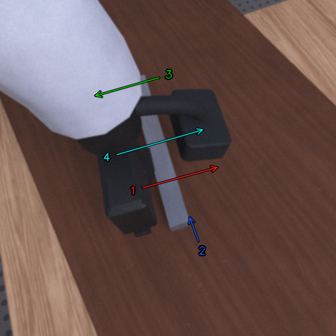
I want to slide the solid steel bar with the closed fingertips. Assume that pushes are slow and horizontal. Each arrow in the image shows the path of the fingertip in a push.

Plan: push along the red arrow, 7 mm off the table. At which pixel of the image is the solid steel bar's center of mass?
(156, 144)

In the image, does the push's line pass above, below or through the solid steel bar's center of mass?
Below it

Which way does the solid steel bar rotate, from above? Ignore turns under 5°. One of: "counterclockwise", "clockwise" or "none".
counterclockwise
